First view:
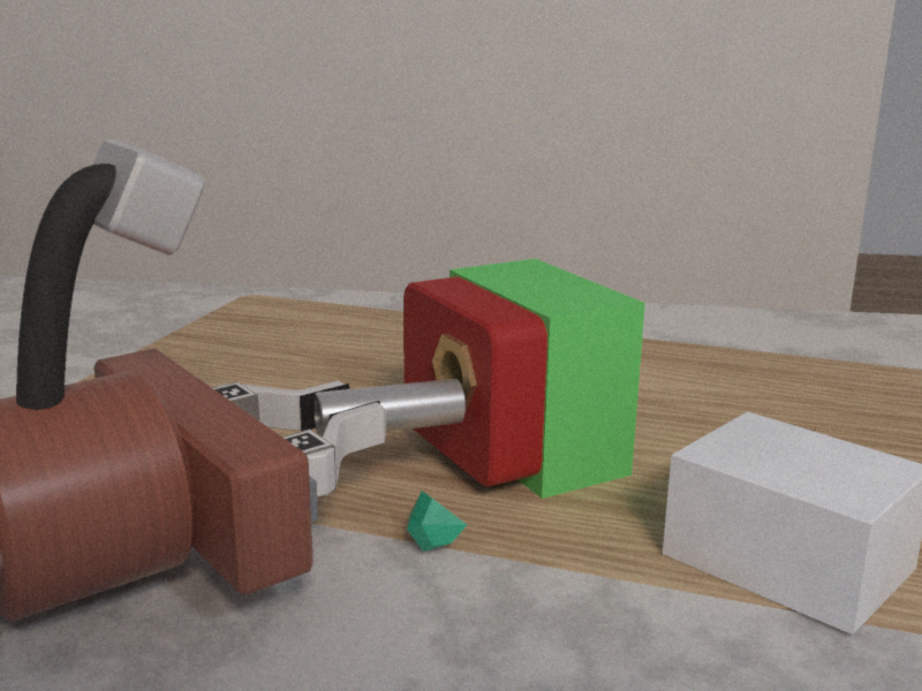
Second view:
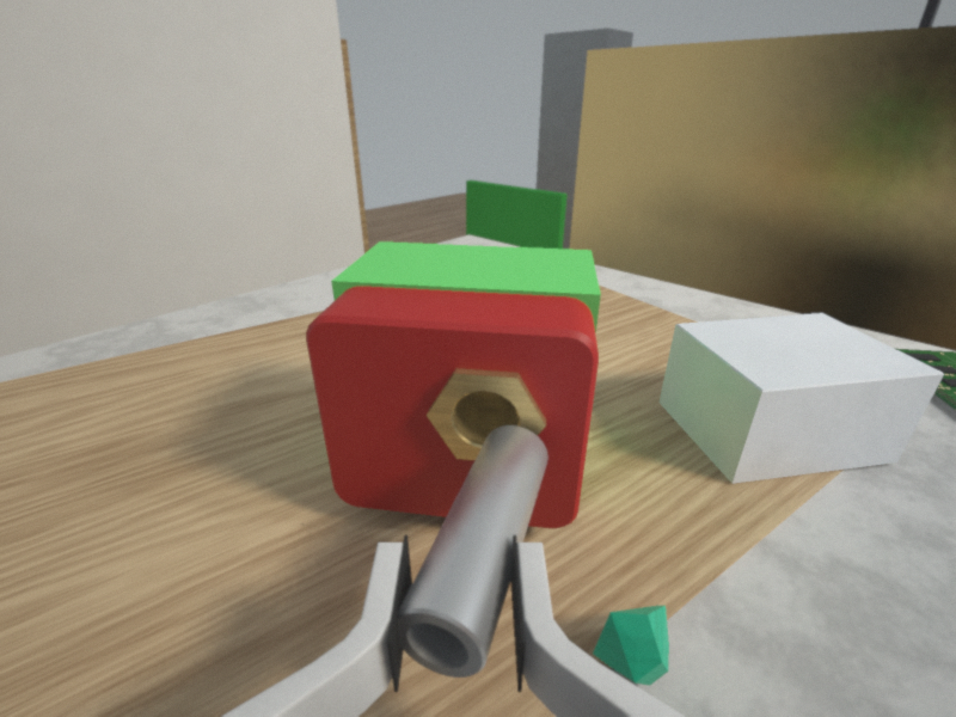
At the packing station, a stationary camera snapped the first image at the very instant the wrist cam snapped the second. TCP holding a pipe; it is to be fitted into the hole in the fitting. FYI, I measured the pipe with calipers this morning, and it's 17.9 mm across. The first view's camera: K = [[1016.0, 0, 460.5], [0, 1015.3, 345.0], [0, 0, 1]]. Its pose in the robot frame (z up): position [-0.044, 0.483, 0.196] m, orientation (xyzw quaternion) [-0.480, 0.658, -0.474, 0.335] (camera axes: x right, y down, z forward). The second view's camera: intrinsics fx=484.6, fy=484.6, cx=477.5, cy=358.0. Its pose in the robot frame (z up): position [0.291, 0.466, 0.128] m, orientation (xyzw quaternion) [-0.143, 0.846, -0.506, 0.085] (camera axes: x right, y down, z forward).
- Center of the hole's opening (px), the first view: (451, 373)
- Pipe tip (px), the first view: (457, 400)
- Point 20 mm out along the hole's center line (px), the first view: (407, 381)
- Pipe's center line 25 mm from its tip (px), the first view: (397, 407)
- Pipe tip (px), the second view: (515, 452)
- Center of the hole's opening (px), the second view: (485, 420)
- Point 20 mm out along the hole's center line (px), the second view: (474, 469)
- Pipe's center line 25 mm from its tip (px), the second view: (489, 517)
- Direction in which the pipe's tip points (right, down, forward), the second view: [0.31, -0.44, 0.84]
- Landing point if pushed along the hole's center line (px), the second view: (516, 448)
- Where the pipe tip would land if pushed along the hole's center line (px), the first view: (461, 400)

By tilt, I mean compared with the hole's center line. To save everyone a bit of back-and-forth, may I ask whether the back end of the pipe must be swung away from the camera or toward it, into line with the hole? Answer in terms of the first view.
Toward

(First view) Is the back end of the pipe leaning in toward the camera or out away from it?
away

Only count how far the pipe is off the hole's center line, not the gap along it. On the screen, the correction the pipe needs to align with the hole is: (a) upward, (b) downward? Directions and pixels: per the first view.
(a) upward

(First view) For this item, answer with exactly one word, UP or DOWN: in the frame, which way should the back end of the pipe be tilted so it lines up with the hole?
DOWN

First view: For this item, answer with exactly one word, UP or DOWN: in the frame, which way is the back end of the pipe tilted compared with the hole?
UP

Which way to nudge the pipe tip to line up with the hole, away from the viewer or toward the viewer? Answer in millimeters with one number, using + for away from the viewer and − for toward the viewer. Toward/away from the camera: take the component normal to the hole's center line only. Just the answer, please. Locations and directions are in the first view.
4.5

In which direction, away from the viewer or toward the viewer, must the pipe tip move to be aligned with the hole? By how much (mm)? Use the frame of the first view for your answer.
4.5 mm away
